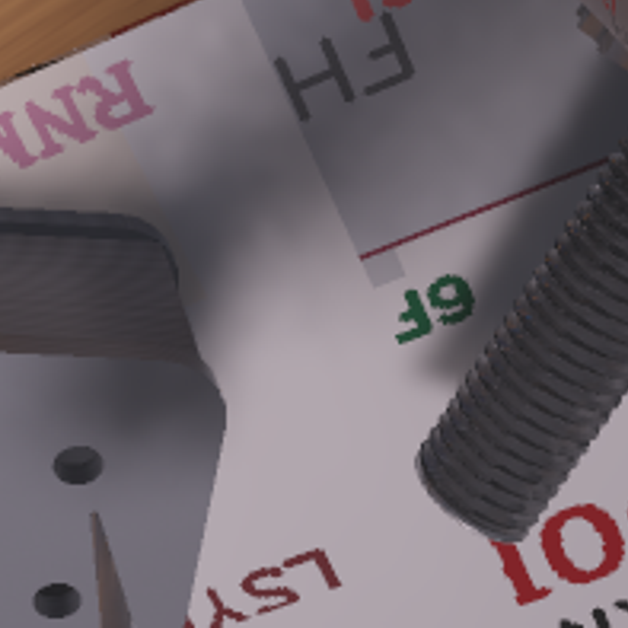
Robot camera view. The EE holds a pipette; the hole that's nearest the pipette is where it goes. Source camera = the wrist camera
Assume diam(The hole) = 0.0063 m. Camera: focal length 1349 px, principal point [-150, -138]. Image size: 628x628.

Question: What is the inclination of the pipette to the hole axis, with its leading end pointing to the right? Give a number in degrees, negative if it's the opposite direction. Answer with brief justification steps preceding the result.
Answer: Leading end at [94, 515]
10 mm back along its center line: [110, 590]
If it were straight, that would be at [110, 590]
The difference has a component of 0.0 px to the right
At about 9.25 px/mm, that's 0.0 / 9.25 = 0.0 mm
Its back end leans asin(0.0 / 10) = 0° that way
So: 0
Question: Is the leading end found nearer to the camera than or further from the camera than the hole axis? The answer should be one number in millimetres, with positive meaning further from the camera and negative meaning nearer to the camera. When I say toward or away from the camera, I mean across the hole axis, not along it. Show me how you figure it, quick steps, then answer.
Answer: Leading end at [94, 515], hole at [78, 465]
Gap along the axis ≈ 10.3 mm
Pushed straight in, it lands at [80, 447]
Its miss has a component of 17.7 px nearer to the camera
Scale that way ≈ 6.26 px/mm
Offset = 17.7 / 6.26 = 2.8 mm
So: -2.8
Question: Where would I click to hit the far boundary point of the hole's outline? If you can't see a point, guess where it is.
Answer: [82, 484]
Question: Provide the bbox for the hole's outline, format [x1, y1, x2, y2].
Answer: [53, 445, 103, 484]
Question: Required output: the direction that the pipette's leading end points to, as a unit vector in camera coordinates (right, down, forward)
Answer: [0.00, -0.36, 0.93]
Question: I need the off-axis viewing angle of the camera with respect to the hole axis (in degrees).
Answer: 46°
